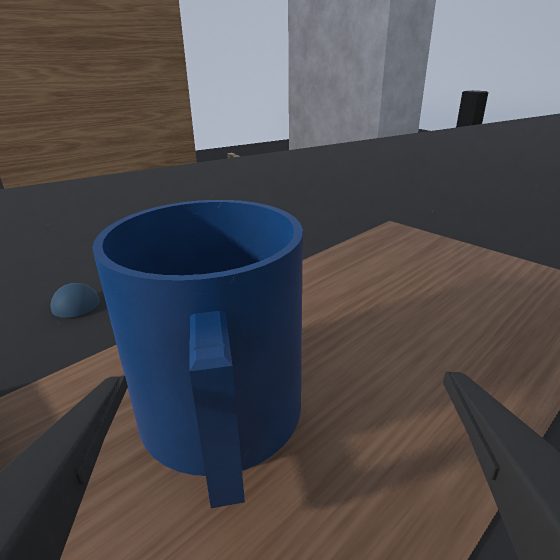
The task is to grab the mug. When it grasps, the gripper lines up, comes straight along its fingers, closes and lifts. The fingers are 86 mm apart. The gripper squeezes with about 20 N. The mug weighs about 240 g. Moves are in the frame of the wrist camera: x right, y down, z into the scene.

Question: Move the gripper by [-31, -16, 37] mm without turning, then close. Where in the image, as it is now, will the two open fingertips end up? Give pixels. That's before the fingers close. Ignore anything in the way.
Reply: [77, 311] and [317, 307]

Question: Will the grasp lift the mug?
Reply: Yes

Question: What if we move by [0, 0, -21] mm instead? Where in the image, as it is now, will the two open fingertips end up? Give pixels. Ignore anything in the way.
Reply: [92, 403] and [480, 398]

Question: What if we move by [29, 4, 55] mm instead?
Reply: [249, 359] and [463, 356]
